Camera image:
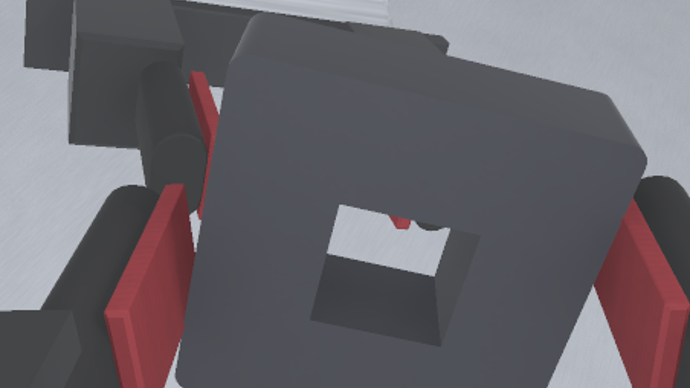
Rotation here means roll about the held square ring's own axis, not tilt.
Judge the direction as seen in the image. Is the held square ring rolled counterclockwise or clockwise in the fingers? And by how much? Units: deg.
Clockwise, 15 deg

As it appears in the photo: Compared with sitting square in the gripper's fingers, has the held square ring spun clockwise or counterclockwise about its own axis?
Clockwise

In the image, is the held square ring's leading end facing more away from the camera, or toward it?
Away

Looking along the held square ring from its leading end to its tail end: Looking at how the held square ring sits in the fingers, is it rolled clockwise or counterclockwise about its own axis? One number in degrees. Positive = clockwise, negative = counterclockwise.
-15
